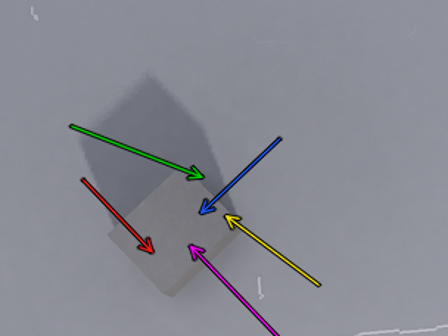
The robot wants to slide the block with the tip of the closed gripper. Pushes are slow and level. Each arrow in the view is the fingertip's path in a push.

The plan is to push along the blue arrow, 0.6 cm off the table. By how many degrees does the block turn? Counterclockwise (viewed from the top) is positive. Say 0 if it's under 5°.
0
